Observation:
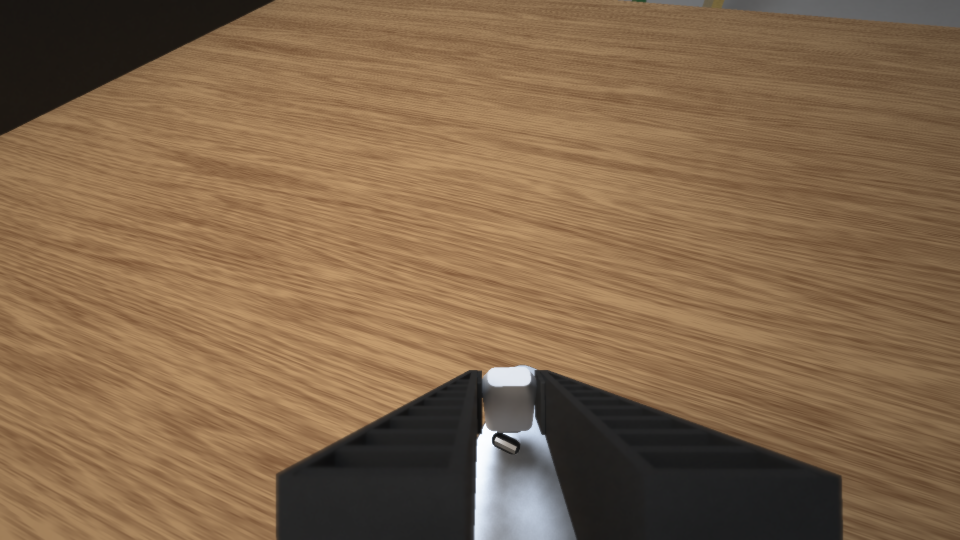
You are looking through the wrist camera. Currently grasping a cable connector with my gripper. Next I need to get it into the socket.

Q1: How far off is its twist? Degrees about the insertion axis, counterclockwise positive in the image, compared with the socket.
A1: +25

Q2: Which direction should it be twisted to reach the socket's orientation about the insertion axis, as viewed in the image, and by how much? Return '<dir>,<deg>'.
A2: clockwise,25

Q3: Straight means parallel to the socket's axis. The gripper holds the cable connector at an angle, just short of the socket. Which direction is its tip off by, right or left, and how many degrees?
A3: Right, 2 degrees

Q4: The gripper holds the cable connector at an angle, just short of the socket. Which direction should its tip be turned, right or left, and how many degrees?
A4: Left, 2 degrees

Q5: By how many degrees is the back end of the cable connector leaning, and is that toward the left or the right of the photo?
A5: 2°, toward the left.

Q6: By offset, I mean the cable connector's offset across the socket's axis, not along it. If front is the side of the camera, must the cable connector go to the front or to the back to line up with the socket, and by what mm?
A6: To the front, 3.3 mm.

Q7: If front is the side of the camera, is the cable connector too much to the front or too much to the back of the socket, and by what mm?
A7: Too much to the back, 3.3 mm.

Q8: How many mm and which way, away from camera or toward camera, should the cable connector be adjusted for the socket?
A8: 3.3 mm toward the camera.
